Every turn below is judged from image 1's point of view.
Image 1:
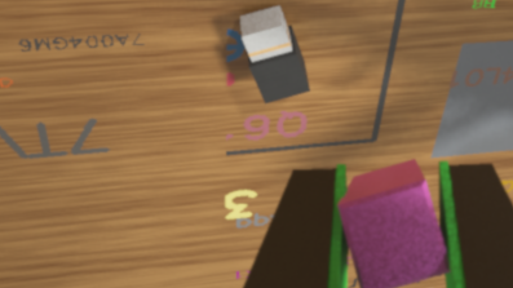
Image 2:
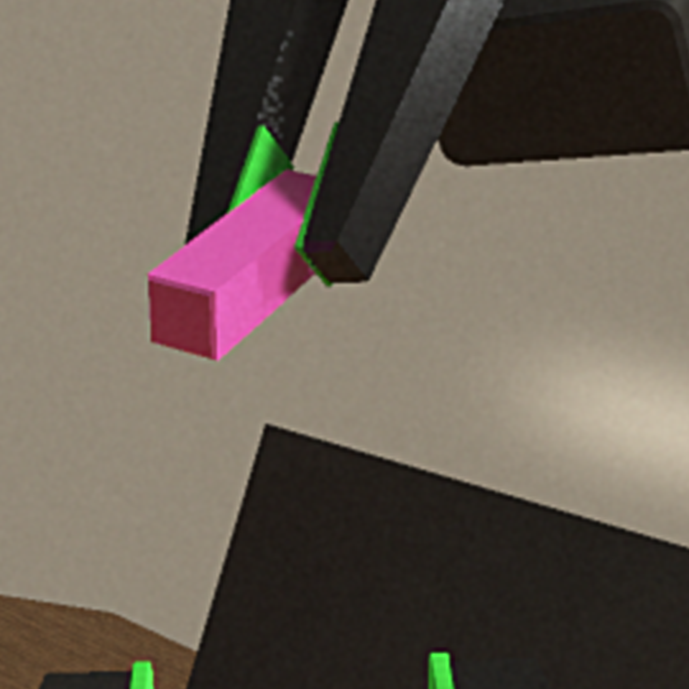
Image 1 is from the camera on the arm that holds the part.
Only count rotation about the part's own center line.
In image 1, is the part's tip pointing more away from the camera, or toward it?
Away
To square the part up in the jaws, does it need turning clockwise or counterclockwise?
Clockwise
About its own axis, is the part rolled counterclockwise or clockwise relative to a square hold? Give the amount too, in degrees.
Counterclockwise, 14 deg
